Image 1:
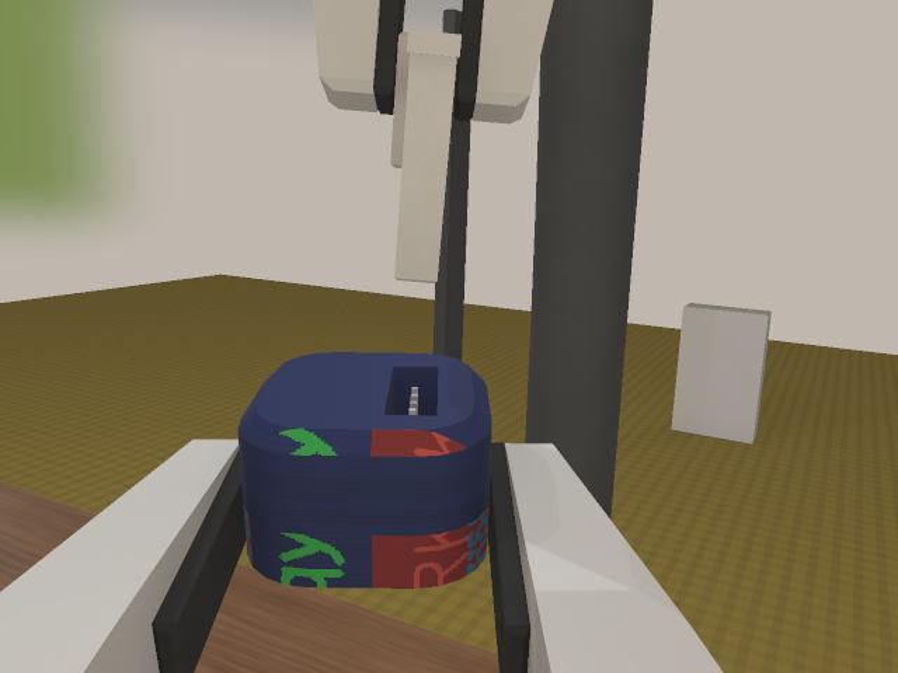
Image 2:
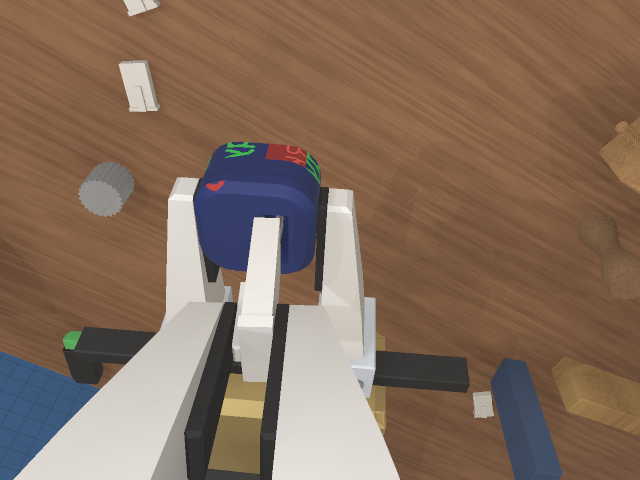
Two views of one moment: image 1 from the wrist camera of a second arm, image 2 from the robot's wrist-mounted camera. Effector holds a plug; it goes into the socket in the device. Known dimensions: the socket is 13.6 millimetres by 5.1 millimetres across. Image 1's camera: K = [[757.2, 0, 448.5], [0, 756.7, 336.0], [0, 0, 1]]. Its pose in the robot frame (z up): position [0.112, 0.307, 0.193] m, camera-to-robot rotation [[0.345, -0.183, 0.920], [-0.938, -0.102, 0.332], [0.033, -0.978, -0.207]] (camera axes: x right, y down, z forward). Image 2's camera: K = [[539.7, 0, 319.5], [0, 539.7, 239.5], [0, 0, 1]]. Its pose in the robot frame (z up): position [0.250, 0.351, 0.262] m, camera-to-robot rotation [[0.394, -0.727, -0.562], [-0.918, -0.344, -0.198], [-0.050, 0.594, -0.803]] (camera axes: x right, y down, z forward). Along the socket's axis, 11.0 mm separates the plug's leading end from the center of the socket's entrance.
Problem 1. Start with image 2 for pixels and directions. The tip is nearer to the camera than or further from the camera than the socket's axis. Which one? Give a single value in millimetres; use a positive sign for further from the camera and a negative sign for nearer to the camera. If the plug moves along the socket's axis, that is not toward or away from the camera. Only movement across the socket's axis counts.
-9.2
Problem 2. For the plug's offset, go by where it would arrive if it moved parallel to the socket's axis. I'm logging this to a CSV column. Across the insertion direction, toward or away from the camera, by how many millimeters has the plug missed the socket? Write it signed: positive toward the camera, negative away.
9.2
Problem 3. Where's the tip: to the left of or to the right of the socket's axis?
left
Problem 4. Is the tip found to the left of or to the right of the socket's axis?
left
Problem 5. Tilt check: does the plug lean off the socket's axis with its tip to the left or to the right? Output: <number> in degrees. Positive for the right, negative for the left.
-4
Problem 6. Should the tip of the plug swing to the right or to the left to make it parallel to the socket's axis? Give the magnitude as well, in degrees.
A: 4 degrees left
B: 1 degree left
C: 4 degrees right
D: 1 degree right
C
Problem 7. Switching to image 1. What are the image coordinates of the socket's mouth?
[413, 389]
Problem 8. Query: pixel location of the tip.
[417, 267]
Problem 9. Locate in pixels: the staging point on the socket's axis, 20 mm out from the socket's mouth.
[413, 198]
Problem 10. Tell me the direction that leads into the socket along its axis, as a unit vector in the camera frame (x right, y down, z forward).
[-0.02, 0.95, 0.31]
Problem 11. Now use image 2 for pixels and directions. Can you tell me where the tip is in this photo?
[268, 243]
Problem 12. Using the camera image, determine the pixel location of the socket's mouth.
[276, 240]
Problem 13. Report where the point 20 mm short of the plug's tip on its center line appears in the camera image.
[259, 332]
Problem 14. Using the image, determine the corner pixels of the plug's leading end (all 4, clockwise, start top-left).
[254, 216], [279, 217], [280, 267], [257, 267]
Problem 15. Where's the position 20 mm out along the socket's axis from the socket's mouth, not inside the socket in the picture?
[261, 313]
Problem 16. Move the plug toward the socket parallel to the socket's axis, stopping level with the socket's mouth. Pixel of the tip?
[275, 205]
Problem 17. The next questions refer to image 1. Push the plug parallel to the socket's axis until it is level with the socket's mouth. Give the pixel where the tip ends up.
[417, 359]
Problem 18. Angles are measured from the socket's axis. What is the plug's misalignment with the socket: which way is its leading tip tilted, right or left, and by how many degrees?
Left, 4 degrees
